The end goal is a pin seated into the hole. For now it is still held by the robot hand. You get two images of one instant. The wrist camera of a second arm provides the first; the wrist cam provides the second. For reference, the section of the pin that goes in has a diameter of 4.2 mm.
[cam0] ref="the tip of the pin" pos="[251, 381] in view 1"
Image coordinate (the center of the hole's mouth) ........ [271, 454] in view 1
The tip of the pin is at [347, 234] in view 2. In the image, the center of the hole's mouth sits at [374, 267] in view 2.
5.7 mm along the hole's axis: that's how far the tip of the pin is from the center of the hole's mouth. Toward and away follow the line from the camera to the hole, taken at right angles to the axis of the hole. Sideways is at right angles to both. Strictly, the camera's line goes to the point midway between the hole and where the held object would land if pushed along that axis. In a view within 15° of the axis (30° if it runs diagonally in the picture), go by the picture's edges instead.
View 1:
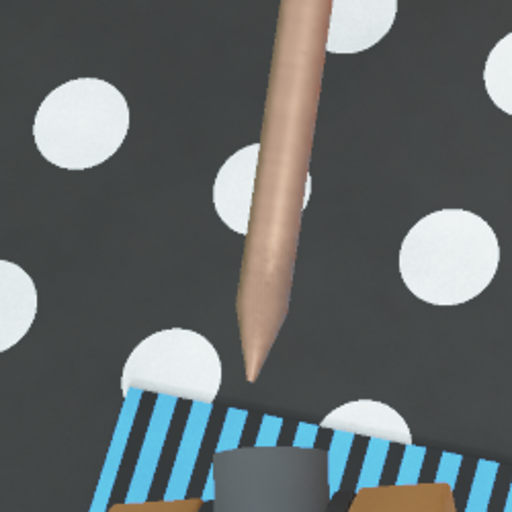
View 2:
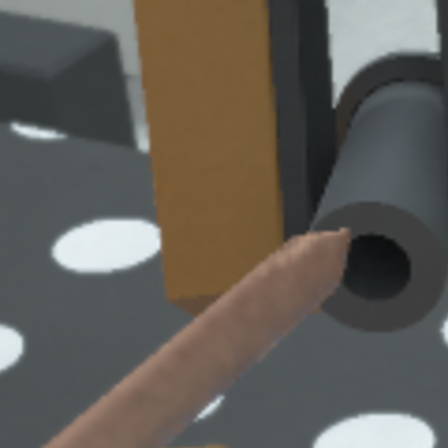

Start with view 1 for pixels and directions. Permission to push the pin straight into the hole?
Not yet. Swing the pin's rear end 9 deg to the left and 9 deg further from the camera, pivoting on its tip. Move the pin 1.5 mm to the right and 4.7 mm further from the camera. Then slide it straight in.
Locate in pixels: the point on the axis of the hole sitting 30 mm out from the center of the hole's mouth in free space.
[261, 129]
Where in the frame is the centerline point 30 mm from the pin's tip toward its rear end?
[301, 39]
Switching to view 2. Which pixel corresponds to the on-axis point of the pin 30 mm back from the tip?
[153, 405]
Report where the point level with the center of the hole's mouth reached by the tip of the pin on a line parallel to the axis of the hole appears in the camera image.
[359, 200]
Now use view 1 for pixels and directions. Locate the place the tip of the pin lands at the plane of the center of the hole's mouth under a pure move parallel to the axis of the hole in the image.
[252, 446]
